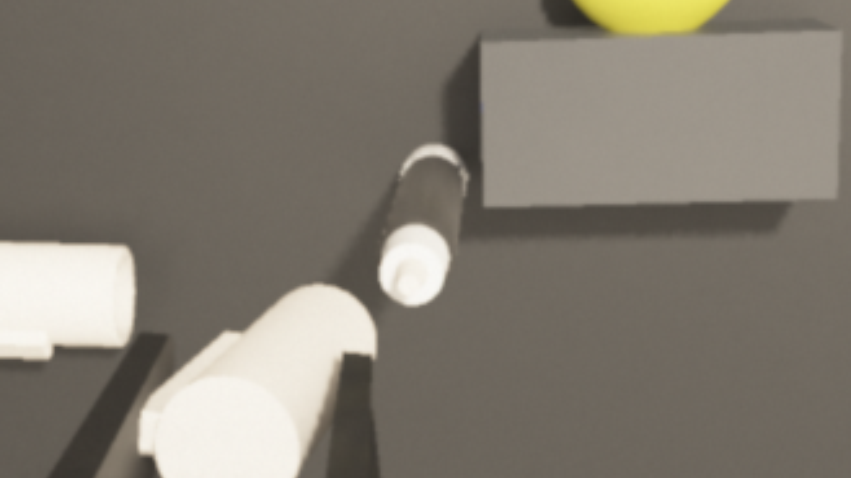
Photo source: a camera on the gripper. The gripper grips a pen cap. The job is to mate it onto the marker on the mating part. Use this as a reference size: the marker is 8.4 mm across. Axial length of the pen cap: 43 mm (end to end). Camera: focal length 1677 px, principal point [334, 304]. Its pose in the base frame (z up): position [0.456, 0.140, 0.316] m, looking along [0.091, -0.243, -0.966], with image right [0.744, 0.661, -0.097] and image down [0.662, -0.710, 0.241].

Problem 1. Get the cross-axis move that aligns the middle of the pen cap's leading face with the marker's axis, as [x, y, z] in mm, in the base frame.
[5.6, 6.1, 0.0]
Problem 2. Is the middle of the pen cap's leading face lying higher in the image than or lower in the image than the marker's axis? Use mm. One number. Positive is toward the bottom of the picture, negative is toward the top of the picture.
1
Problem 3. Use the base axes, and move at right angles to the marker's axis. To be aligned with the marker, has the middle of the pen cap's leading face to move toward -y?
No
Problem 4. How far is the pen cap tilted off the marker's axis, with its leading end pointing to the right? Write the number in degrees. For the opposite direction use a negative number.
4
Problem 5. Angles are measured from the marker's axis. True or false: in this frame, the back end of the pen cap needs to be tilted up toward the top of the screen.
False
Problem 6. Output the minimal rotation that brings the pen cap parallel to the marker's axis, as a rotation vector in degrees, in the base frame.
[0, 5, 0]
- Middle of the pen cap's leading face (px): [320, 340]
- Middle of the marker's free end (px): [409, 285]
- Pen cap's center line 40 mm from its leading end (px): [235, 437]
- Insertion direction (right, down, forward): [0.10, -0.24, 0.97]
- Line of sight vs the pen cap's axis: 16°
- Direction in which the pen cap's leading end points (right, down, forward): [0.17, -0.18, 0.97]
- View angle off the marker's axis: 14°
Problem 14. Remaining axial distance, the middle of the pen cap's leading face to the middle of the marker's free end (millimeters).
Can't tell exactly from nearly end-on: probably 12 to 33 mm. A side view would help.
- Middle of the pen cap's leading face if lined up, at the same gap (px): [397, 335]
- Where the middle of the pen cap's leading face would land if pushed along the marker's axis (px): [340, 290]
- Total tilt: 5°
